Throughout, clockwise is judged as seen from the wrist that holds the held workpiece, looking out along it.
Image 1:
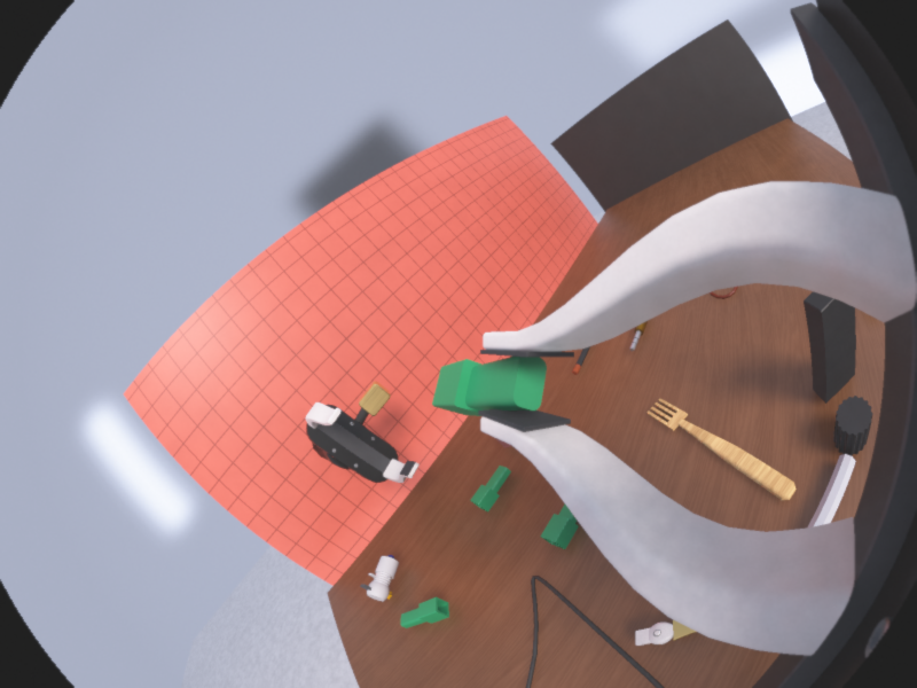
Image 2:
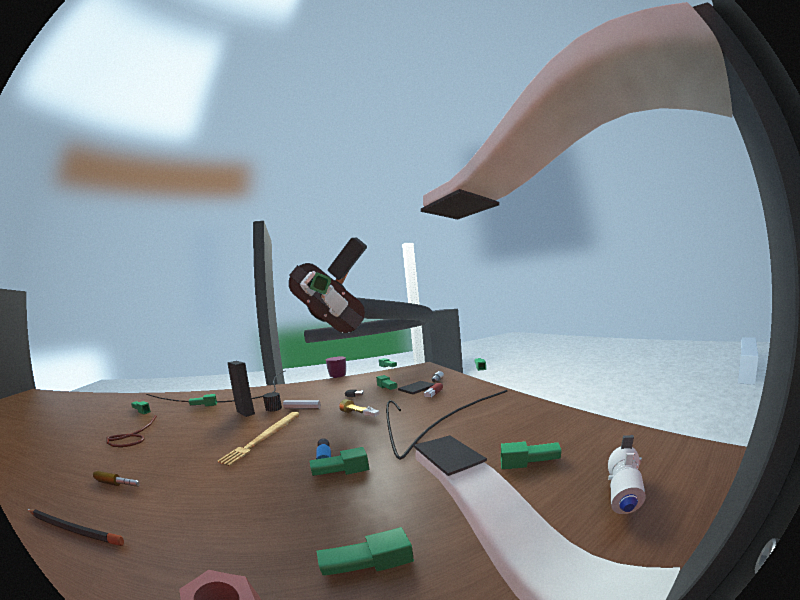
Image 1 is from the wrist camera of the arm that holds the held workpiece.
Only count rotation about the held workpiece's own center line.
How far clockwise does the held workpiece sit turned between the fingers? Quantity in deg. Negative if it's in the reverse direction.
18.0
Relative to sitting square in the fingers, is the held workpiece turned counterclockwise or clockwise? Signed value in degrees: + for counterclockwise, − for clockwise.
-18.0
